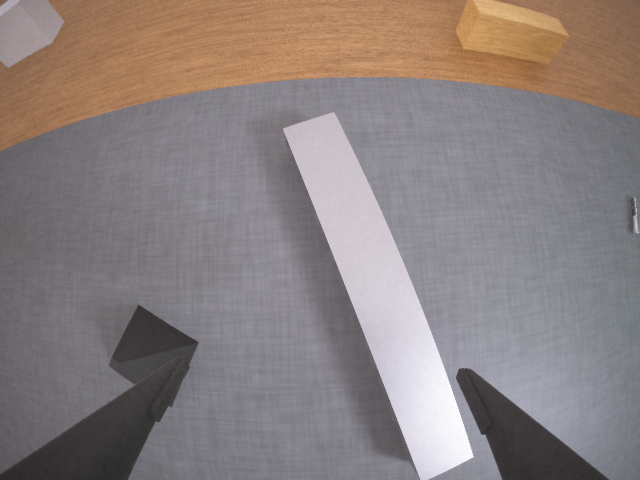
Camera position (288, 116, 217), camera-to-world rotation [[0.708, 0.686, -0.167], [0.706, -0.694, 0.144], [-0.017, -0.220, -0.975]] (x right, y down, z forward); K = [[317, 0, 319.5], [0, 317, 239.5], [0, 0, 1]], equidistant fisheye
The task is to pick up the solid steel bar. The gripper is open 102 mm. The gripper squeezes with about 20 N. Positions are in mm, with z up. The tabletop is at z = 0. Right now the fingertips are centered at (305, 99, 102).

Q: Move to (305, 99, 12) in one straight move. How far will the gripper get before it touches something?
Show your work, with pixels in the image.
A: Path of the gripper's tip: (322, 375) to (323, 347)
Height above the table: 102 mm to 12 mm
After 70 mm, a finger hits the solid steel bar at (410, 354).
Answer: About 70 mm
